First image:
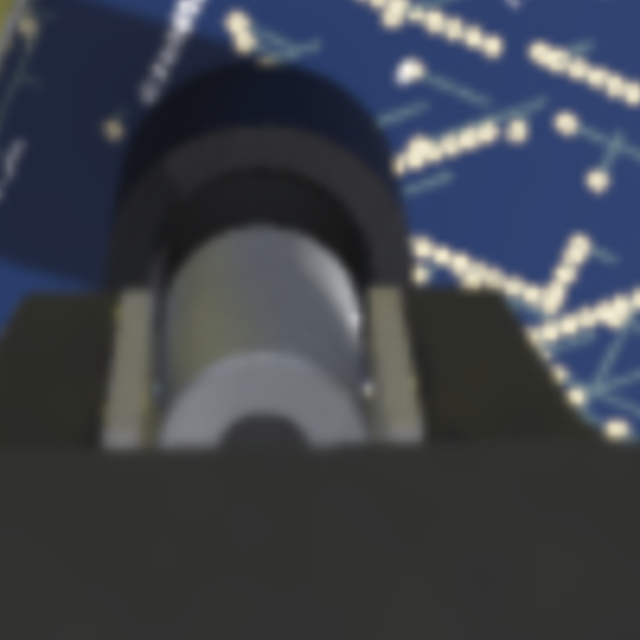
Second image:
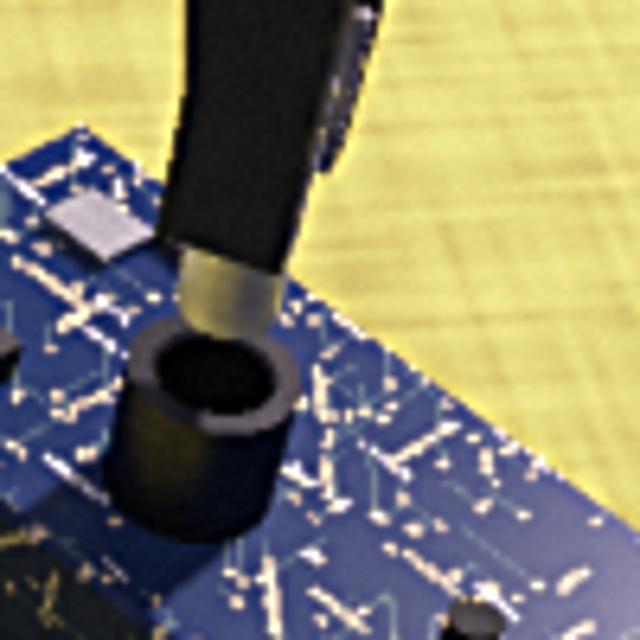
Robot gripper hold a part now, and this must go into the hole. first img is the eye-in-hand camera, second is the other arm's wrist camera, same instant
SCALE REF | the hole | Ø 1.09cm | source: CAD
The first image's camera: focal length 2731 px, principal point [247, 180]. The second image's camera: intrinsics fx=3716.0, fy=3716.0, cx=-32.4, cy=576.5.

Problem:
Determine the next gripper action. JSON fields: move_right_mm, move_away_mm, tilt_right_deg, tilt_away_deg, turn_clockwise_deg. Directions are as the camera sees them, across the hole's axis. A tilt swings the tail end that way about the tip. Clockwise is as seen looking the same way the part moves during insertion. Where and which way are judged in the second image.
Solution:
{"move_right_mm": 0.4, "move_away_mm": -0.1, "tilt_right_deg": 0, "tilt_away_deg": 0, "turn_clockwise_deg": 0}
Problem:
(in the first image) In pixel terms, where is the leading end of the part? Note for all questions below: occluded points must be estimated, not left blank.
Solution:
[260, 318]
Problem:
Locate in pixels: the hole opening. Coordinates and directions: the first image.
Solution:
[260, 275]
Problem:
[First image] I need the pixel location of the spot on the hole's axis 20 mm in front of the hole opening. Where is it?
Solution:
[262, 412]
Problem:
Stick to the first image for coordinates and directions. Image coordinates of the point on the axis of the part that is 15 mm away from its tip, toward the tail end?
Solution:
[263, 428]
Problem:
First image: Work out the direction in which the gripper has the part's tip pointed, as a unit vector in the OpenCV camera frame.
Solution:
[0.00, -0.28, 0.96]
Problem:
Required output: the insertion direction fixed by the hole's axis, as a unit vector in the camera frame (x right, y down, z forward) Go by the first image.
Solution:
[0.00, -0.28, 0.96]
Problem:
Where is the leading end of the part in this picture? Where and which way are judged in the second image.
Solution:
[226, 304]
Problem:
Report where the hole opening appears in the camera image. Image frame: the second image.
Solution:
[214, 372]
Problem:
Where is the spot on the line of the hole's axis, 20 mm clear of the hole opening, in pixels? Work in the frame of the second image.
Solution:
[256, 204]
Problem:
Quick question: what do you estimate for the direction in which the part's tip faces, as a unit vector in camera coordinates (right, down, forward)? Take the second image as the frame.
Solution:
[-0.14, 0.71, 0.69]
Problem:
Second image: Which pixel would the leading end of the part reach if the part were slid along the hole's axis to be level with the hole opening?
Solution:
[210, 370]
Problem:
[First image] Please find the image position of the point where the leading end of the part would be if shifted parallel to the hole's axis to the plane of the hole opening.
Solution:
[260, 268]
